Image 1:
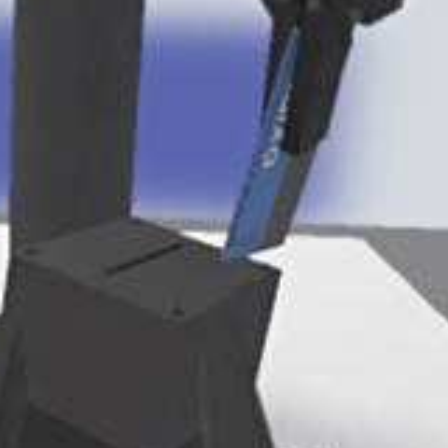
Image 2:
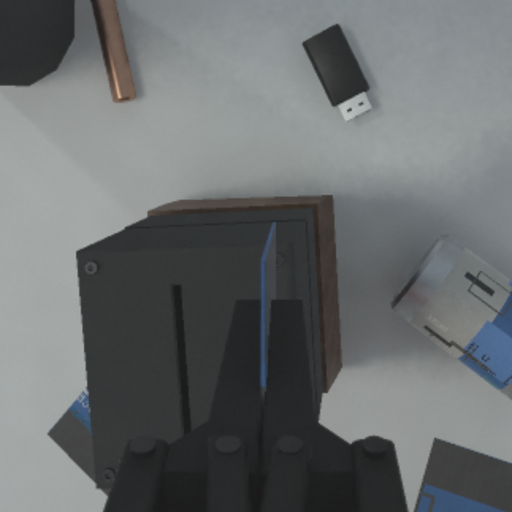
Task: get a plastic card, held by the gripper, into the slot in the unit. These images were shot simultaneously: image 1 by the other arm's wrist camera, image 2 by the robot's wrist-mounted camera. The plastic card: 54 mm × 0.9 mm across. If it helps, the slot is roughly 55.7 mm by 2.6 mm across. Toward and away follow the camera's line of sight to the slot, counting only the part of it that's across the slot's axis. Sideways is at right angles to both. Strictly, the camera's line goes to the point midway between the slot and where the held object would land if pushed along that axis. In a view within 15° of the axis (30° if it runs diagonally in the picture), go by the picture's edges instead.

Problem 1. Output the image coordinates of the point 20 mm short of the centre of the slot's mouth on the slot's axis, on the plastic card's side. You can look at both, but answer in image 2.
(167, 389)
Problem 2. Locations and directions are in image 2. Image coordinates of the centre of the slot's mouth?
(182, 368)
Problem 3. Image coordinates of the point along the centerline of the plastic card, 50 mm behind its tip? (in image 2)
(269, 348)
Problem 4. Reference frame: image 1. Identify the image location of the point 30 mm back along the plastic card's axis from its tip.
(277, 181)
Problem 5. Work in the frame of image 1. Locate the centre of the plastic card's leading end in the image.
(252, 254)
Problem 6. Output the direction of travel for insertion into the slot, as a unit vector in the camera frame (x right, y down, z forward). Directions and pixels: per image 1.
[-0.17, 0.95, 0.26]
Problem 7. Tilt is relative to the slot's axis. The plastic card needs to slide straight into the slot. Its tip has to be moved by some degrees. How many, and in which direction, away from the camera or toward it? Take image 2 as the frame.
5 degrees, toward the camera.
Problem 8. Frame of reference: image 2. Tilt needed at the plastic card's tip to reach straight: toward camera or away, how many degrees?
Toward, 5°
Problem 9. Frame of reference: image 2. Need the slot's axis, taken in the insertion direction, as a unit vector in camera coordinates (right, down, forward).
[0.09, -0.10, 0.99]
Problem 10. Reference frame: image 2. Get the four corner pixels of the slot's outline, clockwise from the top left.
(172, 285), (180, 285), (192, 449), (184, 449)
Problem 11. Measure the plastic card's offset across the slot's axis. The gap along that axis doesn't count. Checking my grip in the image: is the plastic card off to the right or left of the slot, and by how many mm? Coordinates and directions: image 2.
Right, 15 mm
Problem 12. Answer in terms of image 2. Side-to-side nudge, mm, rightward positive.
-15 mm
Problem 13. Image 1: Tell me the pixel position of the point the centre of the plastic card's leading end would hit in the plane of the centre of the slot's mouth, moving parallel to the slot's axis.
(248, 273)
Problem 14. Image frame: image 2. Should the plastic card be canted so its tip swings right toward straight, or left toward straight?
Right
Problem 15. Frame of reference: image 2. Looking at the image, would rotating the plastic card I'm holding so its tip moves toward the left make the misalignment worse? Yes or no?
Yes
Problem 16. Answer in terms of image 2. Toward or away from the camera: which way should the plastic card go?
Away from the camera
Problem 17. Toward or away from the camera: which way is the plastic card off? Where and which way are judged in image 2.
Toward the camera
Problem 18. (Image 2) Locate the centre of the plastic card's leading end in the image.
(274, 307)
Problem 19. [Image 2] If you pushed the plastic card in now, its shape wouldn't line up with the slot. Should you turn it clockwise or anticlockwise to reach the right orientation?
Turn it anticlockwise.
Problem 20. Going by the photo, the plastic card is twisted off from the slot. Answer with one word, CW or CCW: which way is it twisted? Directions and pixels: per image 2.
CW
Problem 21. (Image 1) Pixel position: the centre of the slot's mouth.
(147, 257)
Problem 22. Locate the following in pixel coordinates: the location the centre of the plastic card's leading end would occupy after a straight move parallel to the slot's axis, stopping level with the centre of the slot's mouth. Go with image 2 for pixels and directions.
(277, 301)
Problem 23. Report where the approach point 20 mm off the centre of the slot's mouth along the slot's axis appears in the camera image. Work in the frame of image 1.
(156, 207)
